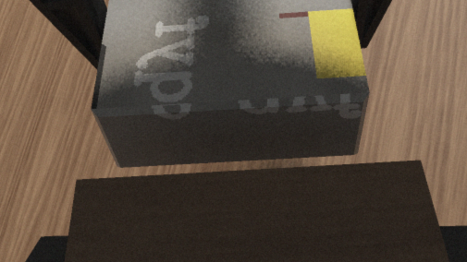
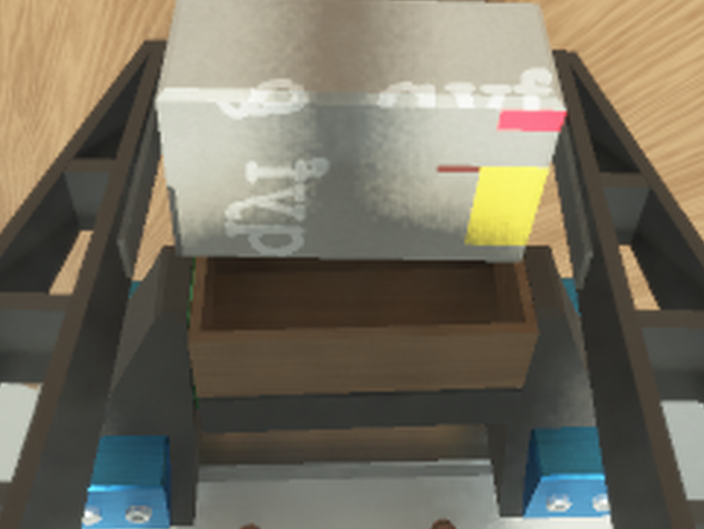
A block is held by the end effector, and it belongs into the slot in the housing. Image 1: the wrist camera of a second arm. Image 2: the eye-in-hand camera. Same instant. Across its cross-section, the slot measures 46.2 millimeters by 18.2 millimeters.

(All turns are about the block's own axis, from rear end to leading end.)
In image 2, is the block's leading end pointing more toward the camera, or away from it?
Away

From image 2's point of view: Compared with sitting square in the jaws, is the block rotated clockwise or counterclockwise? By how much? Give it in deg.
Counterclockwise, 2 deg

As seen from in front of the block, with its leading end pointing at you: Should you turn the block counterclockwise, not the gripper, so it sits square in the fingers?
Yes
